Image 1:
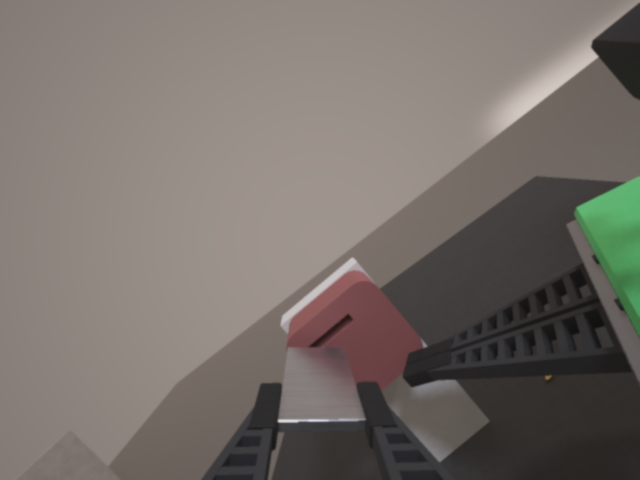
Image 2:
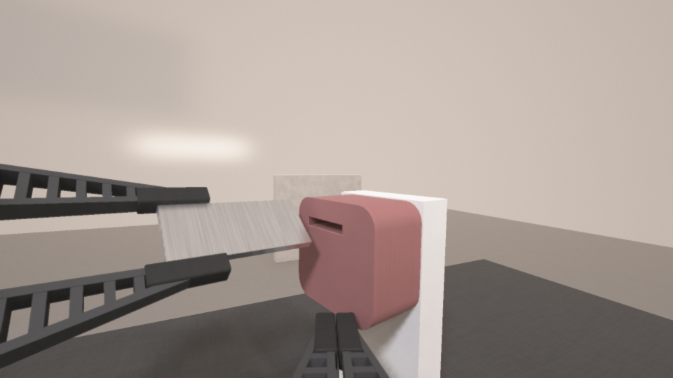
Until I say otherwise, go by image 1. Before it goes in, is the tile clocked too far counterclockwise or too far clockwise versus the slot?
clockwise
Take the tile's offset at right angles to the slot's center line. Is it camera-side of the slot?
No.
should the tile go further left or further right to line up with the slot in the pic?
further right
